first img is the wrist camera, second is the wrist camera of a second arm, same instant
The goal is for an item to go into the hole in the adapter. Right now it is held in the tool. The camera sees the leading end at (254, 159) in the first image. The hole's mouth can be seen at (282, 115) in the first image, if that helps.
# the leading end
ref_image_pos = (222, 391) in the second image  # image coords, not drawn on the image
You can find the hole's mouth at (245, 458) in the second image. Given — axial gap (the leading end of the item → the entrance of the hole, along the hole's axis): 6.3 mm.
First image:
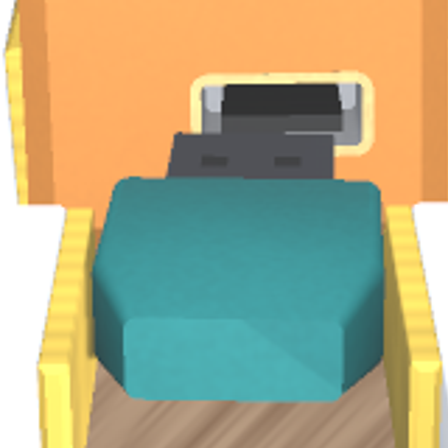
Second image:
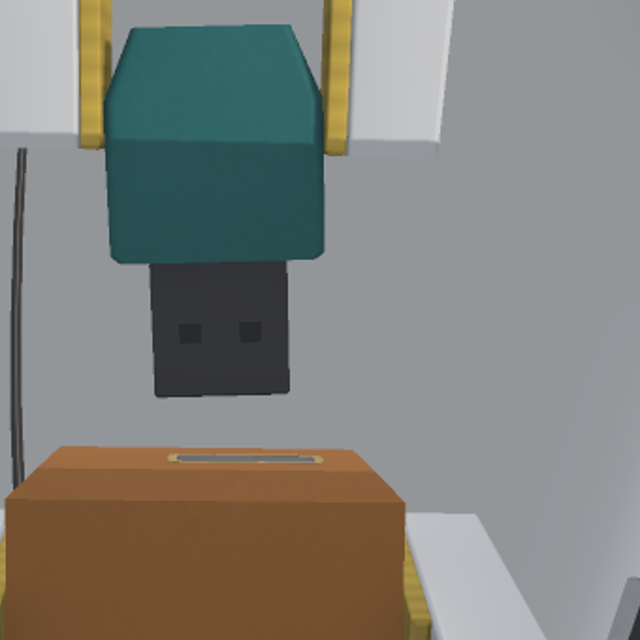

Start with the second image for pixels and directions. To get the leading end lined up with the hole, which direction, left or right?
right

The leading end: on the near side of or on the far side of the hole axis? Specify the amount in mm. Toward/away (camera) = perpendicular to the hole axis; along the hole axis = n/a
1.9 mm to the near side

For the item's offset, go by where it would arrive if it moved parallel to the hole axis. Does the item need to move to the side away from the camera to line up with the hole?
Yes

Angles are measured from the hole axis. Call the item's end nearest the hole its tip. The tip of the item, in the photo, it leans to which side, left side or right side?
right

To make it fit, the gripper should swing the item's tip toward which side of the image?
Left

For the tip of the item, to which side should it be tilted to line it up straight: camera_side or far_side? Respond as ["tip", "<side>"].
["tip", "camera_side"]

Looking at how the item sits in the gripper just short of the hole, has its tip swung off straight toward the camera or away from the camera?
Its tip has swung 8° away from the camera.
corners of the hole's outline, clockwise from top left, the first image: (200, 85), (362, 81), (363, 145), (202, 148)
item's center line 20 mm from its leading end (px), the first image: (242, 277)
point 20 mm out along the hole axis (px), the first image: (286, 185)
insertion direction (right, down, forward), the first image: [-0.03, -0.24, 0.97]
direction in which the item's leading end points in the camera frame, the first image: [0.02, -0.37, 0.93]
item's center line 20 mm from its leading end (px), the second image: (215, 165)
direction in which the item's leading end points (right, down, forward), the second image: [0.02, 0.97, 0.24]
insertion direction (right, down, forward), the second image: [-0.02, 0.99, 0.11]
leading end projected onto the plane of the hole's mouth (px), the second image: (221, 460)
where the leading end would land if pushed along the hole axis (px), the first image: (254, 138)

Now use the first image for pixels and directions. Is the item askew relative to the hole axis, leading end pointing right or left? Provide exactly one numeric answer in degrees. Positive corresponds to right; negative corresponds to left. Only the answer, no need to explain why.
2
